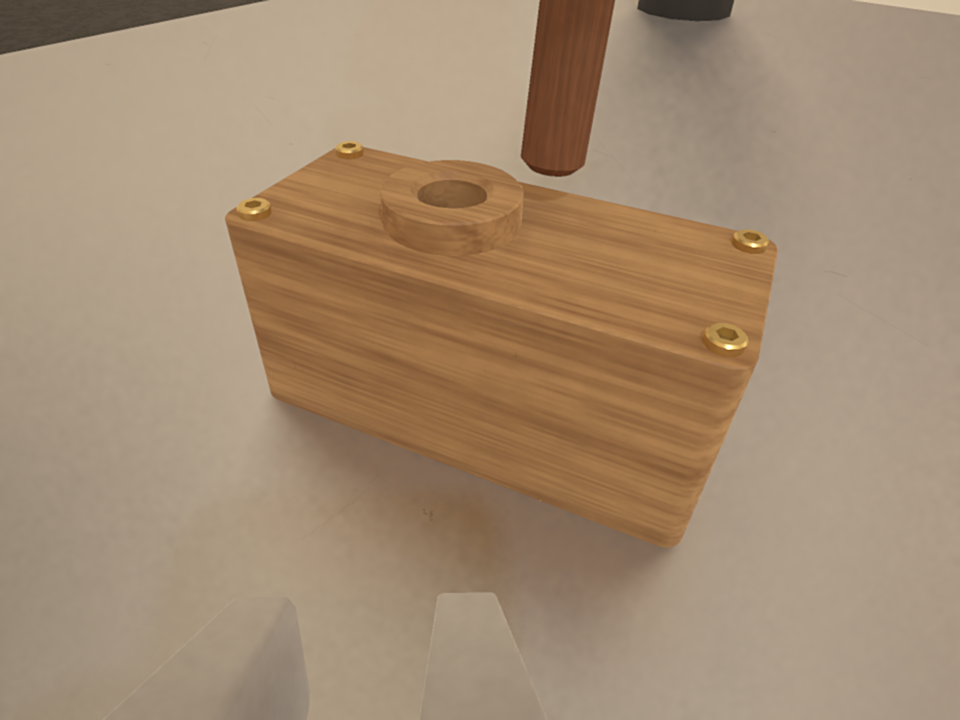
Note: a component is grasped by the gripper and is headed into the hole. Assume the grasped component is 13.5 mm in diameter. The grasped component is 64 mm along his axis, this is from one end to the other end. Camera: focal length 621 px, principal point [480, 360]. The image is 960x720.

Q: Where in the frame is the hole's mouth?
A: [452, 188]

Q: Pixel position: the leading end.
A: [551, 168]

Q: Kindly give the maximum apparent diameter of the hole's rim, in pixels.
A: 70 px

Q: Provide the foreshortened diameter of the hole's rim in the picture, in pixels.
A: 31 px

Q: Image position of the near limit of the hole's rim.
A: [448, 204]

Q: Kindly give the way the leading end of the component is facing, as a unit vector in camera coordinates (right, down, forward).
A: [-0.08, 0.80, 0.59]

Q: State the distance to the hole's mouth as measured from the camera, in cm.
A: 12.8 cm

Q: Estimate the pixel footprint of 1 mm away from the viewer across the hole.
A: 2.3

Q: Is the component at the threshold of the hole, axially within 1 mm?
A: yes

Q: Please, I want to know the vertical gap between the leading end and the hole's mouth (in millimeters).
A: 0.6 mm

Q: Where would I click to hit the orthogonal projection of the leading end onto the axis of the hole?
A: [452, 185]

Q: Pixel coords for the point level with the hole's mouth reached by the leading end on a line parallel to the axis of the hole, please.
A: [550, 171]

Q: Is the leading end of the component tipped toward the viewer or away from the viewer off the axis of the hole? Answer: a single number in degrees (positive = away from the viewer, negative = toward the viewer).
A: -4.5

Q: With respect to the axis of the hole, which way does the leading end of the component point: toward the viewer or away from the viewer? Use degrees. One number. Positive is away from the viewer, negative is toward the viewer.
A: -4.5

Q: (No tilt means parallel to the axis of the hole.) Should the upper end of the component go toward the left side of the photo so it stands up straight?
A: Yes

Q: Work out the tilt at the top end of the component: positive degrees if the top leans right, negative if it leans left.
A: +2.8°

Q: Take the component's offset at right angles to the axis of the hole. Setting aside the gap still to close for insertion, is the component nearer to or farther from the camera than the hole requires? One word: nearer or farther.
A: farther

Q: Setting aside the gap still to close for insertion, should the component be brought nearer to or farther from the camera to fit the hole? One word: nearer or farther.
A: nearer
